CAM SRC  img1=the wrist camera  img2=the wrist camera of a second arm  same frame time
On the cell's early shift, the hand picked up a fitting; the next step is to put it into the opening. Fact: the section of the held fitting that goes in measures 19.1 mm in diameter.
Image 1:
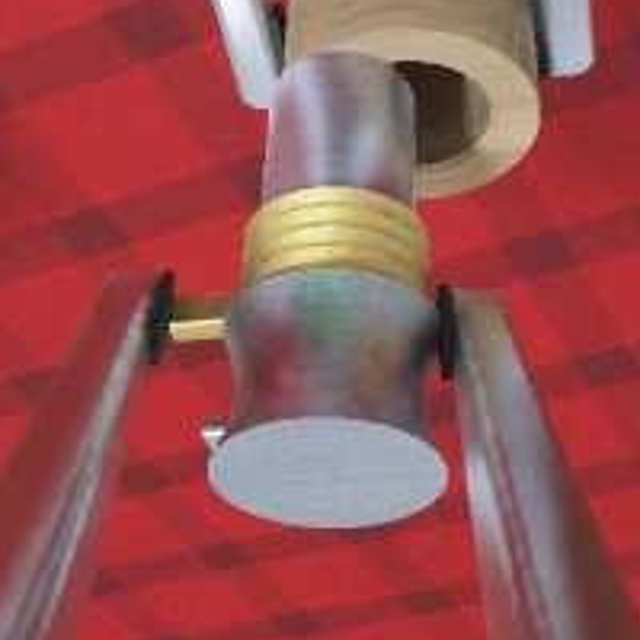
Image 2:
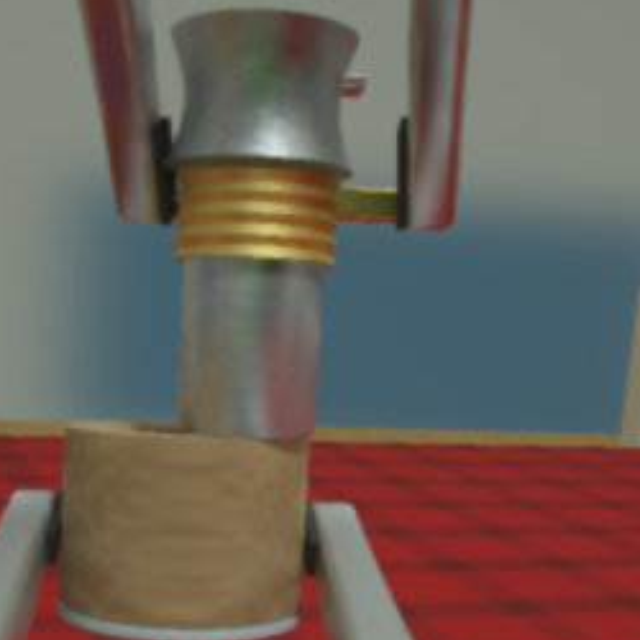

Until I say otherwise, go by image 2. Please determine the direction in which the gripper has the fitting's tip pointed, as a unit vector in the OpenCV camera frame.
[-0.05, 1.00, 0.04]
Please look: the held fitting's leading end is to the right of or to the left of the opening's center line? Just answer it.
right
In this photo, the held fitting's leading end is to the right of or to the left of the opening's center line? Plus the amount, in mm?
right, 8.2 mm
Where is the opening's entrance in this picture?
(187, 429)
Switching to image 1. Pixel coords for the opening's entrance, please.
(410, 120)
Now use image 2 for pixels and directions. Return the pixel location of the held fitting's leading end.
(245, 433)
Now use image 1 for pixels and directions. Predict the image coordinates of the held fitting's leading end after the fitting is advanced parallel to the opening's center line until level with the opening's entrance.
(342, 98)
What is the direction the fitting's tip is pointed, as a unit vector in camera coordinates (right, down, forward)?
[0.01, -0.77, 0.63]
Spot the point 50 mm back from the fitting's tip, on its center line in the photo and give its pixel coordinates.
(329, 438)
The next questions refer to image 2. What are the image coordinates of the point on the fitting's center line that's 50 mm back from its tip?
(263, 71)
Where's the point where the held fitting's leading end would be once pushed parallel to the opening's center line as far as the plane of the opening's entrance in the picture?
(245, 434)
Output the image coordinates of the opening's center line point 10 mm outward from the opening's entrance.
(191, 360)
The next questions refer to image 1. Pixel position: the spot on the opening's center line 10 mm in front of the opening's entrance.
(410, 178)
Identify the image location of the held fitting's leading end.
(342, 98)
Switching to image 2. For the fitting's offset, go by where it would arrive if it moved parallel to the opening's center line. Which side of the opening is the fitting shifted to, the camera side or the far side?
The camera side, 5.7 mm.
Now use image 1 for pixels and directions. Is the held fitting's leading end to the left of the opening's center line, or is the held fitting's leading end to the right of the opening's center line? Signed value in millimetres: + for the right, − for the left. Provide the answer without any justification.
-9.1
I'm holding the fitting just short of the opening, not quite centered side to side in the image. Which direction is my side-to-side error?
Leftward.
